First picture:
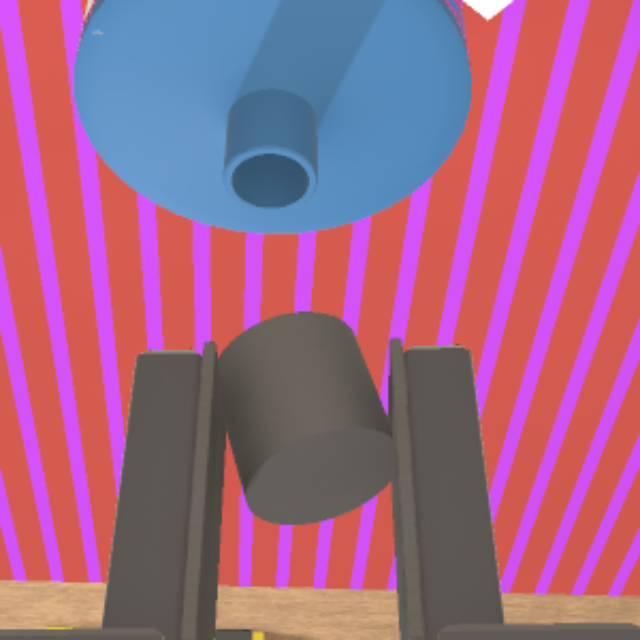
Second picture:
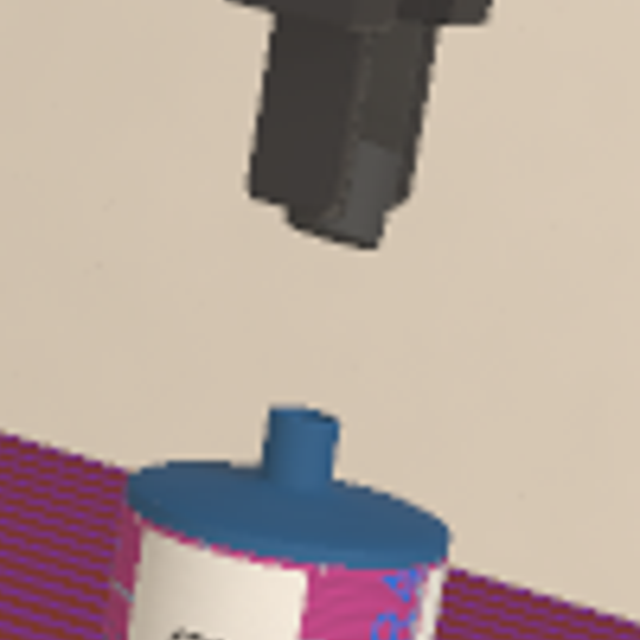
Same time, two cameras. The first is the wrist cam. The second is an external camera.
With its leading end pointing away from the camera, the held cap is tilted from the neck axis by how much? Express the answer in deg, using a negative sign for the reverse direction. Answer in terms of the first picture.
2
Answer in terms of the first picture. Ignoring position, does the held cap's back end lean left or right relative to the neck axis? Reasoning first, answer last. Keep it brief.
Leading end at (284, 360)
10 mm back along its center line: (308, 431)
If it were straight, that would be at (283, 435)
The difference has a component of 24.9 px right
At about 9.08 px/mm, that's 24.9 / 9.08 = 2.7 mm
Its back end leans asin(2.7 / 10) = 16° that way, so its leading end points left
So: Right
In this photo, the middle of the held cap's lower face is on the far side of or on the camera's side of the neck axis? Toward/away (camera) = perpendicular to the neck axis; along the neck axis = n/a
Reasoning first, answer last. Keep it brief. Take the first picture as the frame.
The first picture: leading end at (284, 360), neck at (270, 181)
The second picture: leading end at (330, 235), neck at (305, 414)
Let g be the gap along the axis, d the offset away from the first picture's camera, and s the offset to the right in the first picture
s ≈ 2.4 mm
In the first picture it looks 20.7 mm out along the axis: 0.71 g + 0.7 d - 0.01 s = 20.7
In the second picture it looks 31.1 mm out along the axis: 0.98 g - 0.09 d + 0.17 s = 31.1
Solving: g = 31.1 mm, d = -2.0 mm
So: Camera's side
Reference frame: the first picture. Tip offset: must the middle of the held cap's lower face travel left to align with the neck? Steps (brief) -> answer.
Leading end at (284, 360), neck at (270, 181)
Gap along the axis ≈ 31.1 mm
Pushed straight on, it lands at (287, 171)
Its miss has a component of 17.4 px right
Scale that way ≈ 7.36 px/mm
Offset = 17.4 / 7.36 = 2.4 mm
So: Yes
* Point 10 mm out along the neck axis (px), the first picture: (268, 236)
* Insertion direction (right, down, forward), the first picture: [0.00, -0.68, 0.73]
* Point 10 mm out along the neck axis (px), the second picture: (314, 358)
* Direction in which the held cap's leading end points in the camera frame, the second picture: [-0.27, 0.96, 0.06]
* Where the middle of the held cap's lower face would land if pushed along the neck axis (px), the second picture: (301, 410)
